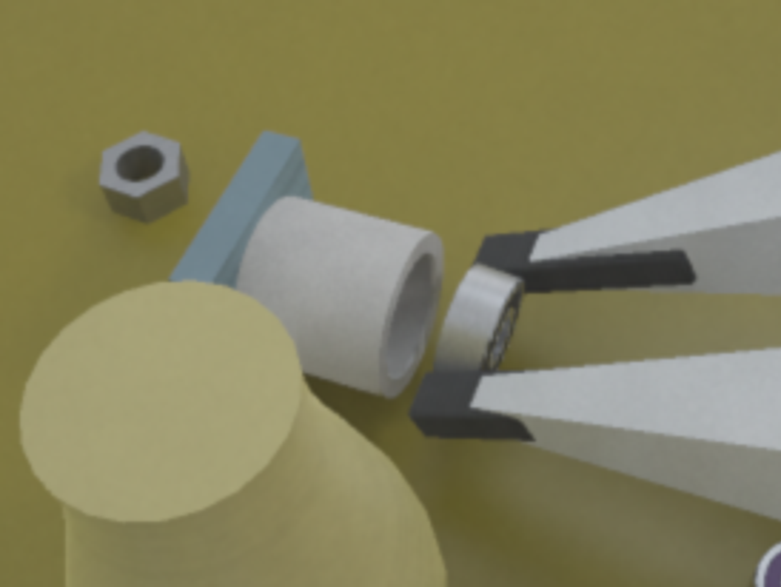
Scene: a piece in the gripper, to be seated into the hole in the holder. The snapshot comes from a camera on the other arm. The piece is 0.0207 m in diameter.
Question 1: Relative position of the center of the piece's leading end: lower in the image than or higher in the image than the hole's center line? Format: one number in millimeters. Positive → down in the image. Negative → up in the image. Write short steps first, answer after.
Leading end at [458, 322], hole at [412, 316]
Gap along the axis ≈ 8.2 mm
Pushed straight in, it lands at [413, 310]
Its miss has a component of 6.3 px up in the image
Scale that way ≈ 5.9 px/mm
Offset = 6.3 / 5.9 = 1.1 mm
Answer: -1.1
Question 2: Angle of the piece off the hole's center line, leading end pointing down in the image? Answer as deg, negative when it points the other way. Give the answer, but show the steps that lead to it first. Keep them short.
Leading end at [458, 322]
10 mm back along its center line: [513, 343]
If it were straight, that would be at [514, 338]
The difference has a component of 4.5 px down in the image
At about 6.06 px/mm, that's 4.5 / 6.06 = 0.7 mm
Its rear end leans asin(0.7 / 10) = 4° that way, so its leading end points up in the image
Answer: -4
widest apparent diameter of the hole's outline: 123 px
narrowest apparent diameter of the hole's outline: 35 px
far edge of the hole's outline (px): [428, 320]
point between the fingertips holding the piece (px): [455, 332]
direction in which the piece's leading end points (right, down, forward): [-0.91, -0.36, 0.22]
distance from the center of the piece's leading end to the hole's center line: 1.3 mm
